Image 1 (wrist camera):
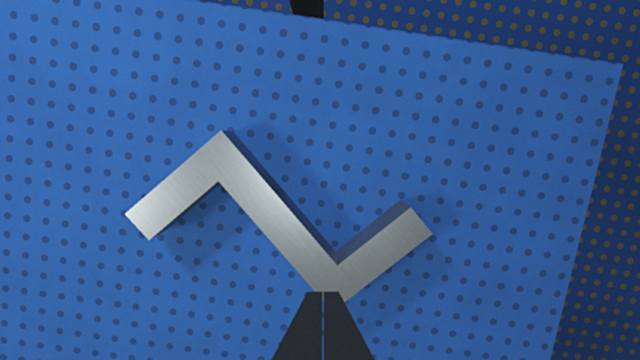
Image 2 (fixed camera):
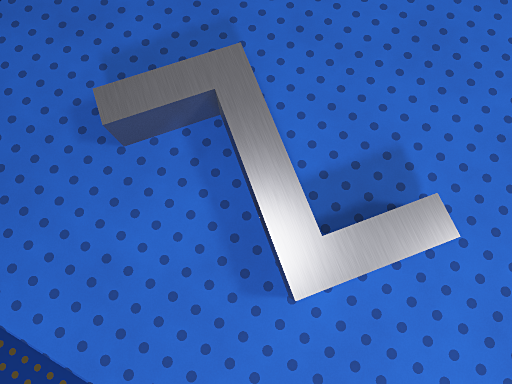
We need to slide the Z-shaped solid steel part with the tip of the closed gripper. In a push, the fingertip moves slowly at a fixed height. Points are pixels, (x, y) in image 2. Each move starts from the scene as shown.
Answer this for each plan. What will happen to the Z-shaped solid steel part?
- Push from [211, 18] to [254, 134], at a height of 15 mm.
It slides along with almost no turn.
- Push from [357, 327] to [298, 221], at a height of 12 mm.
It slides along with almost no turn.
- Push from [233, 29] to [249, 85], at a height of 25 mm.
It slides along with almost no turn.
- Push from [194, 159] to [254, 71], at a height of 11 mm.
It slides, and turns clockwise by about 20° (seen from above).
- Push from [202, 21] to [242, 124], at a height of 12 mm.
It slides along with almost no turn.
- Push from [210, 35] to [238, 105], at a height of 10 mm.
It slides along with almost no turn.
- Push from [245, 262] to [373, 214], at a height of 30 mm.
It slides, and turns counterclockwise by about 30° (seen from above).
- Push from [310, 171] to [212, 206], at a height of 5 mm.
It slides, and turns clockwise by about 25° (seen from above).
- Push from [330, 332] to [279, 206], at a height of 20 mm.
It slides along with almost no turn.
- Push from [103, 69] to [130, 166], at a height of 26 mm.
It slides, and turns counterclockwise by about 20° (seen from above).
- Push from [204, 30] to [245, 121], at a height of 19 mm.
It slides along with almost no turn.
